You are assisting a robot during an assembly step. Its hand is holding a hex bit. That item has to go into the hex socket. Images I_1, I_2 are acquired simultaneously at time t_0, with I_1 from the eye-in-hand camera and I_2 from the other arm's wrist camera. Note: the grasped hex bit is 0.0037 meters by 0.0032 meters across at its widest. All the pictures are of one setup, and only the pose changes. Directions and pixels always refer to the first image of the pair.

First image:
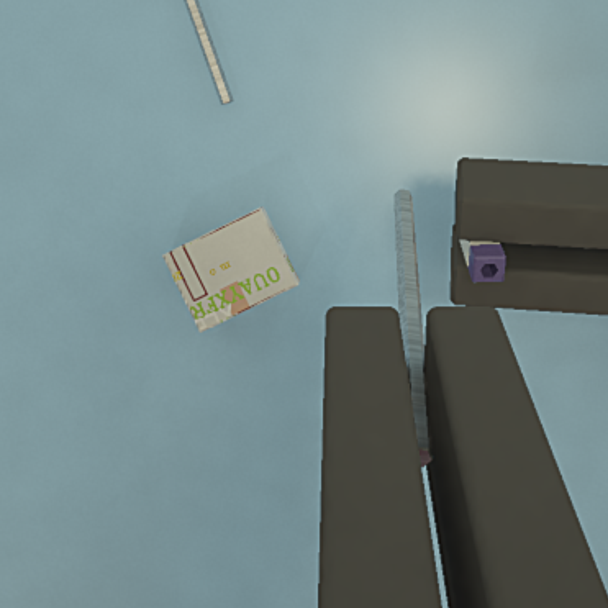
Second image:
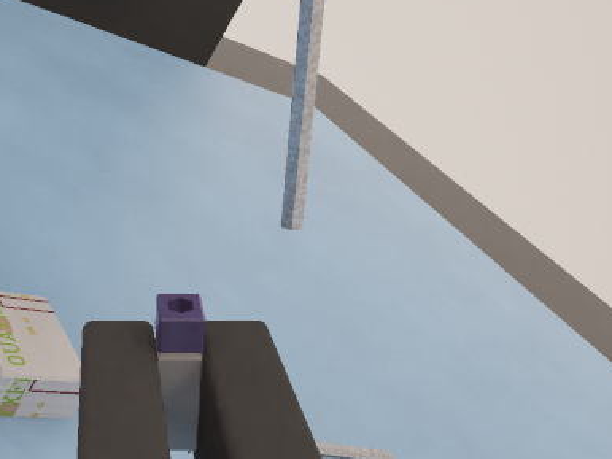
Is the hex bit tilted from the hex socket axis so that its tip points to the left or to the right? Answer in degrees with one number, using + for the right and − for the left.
3.6
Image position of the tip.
x=403, y=196
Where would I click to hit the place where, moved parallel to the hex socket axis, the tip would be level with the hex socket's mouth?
x=402, y=191
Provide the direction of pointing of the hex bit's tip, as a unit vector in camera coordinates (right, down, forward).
[0.01, -0.45, 0.89]

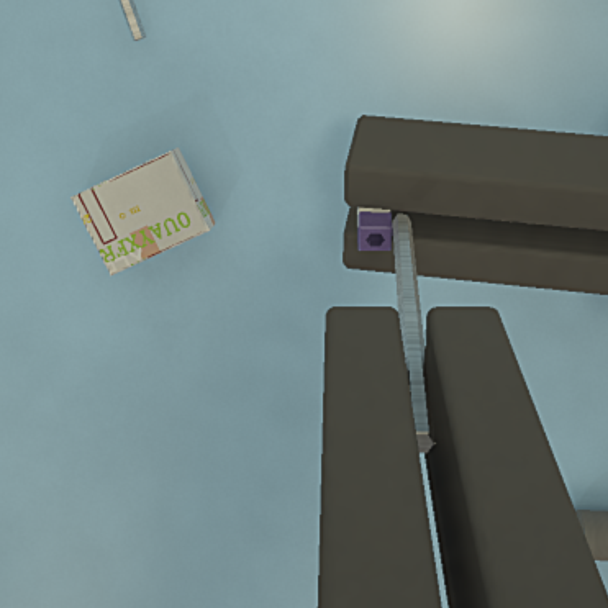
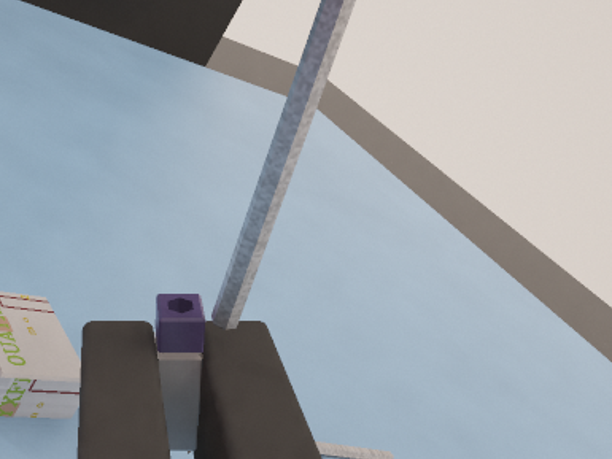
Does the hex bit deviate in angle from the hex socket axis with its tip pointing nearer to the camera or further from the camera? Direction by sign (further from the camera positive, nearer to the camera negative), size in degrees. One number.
13.7
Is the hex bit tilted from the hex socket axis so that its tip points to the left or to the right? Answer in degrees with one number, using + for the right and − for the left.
0.6
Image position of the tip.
x=401, y=221
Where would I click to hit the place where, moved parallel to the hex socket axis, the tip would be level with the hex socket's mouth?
x=401, y=219
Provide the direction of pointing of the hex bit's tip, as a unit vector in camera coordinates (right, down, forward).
[0.01, -0.35, 0.94]

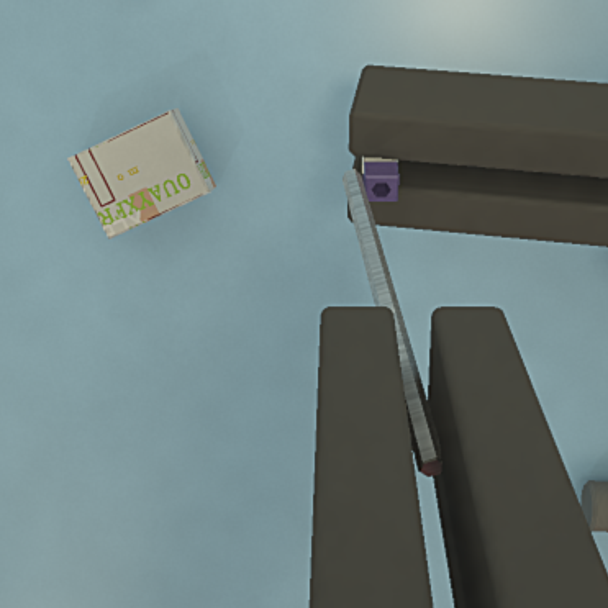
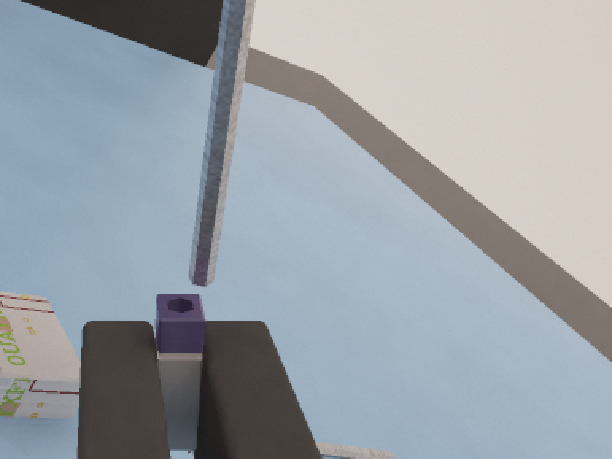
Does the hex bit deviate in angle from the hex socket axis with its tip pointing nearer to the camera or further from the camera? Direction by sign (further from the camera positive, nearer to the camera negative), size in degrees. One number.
1.8
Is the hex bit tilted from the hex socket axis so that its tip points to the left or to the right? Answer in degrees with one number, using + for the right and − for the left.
-7.6
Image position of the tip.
x=351, y=176
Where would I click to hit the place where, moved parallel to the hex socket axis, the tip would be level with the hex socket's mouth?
x=351, y=175
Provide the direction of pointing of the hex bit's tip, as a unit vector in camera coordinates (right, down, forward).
[-0.15, -0.53, 0.84]

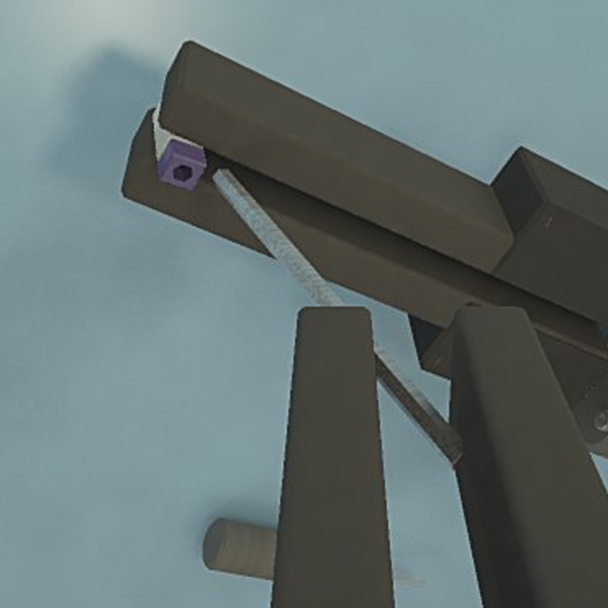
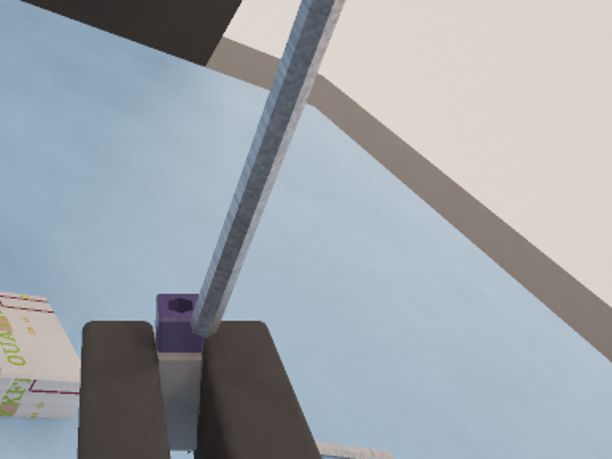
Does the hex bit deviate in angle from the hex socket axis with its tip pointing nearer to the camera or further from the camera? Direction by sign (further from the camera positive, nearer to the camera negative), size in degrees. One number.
-3.1
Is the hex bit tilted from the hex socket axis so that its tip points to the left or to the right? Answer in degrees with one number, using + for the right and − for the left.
-19.3
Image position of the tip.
x=220, y=176
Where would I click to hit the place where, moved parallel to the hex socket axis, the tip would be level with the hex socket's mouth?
x=220, y=174
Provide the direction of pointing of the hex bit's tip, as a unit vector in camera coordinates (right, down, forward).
[-0.54, -0.53, 0.66]
